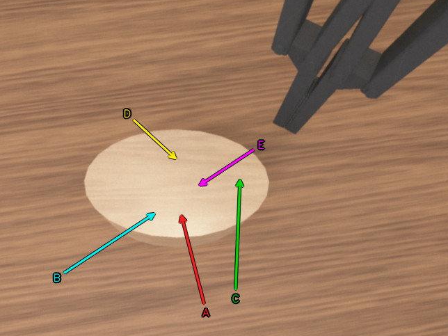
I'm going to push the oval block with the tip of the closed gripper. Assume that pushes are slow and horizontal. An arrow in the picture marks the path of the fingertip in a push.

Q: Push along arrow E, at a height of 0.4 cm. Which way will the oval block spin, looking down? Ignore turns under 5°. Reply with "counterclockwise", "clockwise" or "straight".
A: straight
